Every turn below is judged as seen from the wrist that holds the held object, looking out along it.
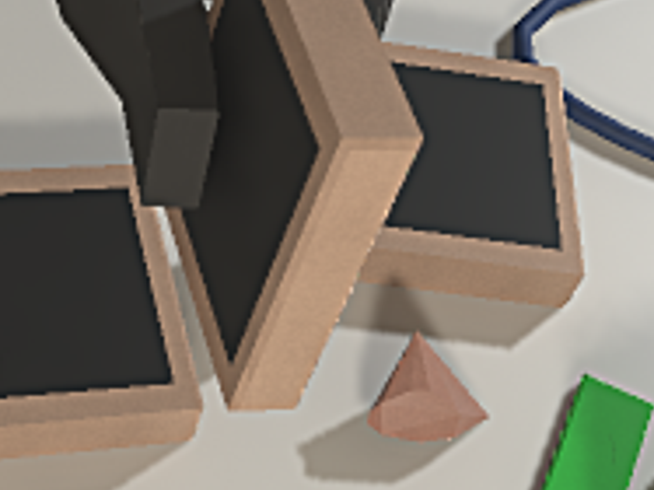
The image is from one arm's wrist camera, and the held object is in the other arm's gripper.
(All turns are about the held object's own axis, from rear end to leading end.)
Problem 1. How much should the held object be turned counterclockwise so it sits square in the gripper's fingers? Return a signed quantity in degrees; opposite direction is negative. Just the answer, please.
-5
